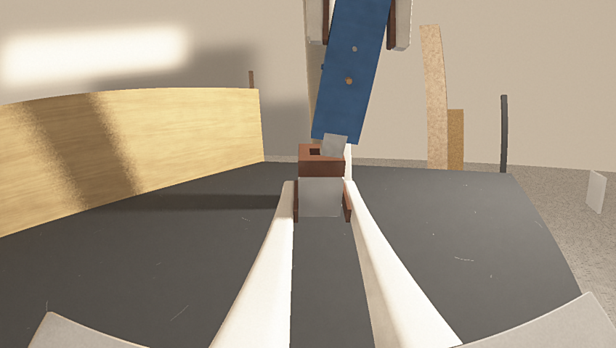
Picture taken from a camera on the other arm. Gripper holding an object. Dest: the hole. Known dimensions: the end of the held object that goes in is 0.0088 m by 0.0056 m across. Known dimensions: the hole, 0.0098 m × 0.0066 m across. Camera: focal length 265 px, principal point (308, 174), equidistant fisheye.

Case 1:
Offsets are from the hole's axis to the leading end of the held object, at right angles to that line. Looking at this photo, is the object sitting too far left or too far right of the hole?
It's sitting too far right.
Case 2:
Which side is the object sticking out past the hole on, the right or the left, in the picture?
right
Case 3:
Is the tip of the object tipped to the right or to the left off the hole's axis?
left
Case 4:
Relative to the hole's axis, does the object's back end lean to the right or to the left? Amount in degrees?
right, 8 degrees
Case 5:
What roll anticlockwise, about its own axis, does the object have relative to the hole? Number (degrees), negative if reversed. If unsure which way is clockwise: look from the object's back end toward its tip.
-1
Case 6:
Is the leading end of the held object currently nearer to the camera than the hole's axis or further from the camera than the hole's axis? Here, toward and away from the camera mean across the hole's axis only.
nearer
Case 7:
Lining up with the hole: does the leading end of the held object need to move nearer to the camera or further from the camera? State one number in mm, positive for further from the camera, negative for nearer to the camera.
8.2
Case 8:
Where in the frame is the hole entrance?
(320, 151)
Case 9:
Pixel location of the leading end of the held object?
(330, 153)
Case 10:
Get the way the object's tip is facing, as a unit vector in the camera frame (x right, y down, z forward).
[-0.15, 0.82, 0.55]
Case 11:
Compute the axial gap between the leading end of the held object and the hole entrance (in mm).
3.7 mm
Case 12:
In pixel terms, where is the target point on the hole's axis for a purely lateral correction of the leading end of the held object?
(321, 144)
